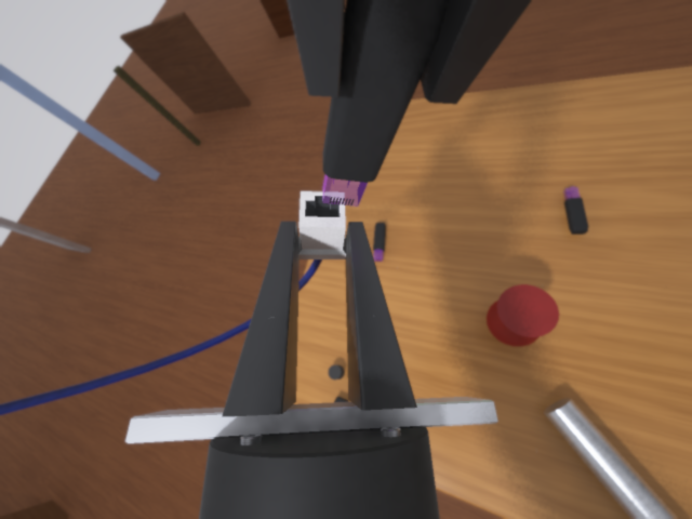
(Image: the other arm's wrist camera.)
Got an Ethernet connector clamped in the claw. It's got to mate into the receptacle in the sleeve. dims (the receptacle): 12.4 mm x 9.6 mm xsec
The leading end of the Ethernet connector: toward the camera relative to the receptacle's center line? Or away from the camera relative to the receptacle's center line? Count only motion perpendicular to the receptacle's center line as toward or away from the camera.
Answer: toward
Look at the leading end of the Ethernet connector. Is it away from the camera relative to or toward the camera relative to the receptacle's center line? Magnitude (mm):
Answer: toward, 1.9 mm
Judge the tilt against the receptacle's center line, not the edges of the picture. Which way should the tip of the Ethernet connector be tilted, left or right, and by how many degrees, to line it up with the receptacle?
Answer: Right, 7 degrees
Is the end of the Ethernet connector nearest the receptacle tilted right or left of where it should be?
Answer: left
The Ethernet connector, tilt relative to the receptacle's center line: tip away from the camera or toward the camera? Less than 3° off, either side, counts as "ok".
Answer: away
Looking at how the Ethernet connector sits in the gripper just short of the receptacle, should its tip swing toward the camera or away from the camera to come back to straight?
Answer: Its tip should swing 4° toward the camera.
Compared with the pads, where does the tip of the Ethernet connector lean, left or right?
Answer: left
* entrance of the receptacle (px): [322, 208]
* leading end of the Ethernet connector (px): [340, 196]
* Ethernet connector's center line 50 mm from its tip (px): [393, 15]
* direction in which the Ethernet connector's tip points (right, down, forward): [-0.19, 0.38, 0.90]
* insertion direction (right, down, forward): [-0.08, 0.45, 0.89]
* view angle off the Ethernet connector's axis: 37°
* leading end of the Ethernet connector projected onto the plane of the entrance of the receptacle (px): [338, 213]
